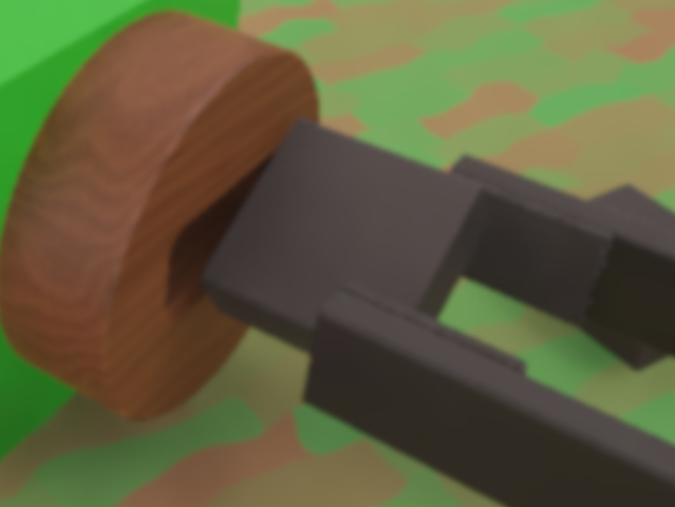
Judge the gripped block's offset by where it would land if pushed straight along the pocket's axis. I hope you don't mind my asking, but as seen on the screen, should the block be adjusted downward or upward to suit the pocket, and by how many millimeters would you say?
Downward, 4.5 mm
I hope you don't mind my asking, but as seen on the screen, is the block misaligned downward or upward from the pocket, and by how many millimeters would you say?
Upward, 4.5 mm
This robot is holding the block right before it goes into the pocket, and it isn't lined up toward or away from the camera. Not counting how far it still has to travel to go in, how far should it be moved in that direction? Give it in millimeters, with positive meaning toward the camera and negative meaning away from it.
+3.8 mm
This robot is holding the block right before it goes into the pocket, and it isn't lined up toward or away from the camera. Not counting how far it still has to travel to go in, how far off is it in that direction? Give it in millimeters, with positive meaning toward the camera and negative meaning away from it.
-3.8 mm
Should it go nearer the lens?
Yes
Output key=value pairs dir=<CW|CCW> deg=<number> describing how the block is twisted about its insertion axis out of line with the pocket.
dir=CCW deg=31
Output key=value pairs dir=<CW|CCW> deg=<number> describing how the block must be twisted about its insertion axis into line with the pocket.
dir=CW deg=31
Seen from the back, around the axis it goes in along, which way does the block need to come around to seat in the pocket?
Clockwise
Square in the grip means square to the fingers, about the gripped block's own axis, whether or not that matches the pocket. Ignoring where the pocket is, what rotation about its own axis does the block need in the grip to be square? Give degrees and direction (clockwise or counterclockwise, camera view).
31° clockwise
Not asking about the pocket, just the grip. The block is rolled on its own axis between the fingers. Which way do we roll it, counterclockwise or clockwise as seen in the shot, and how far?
Clockwise, 31°
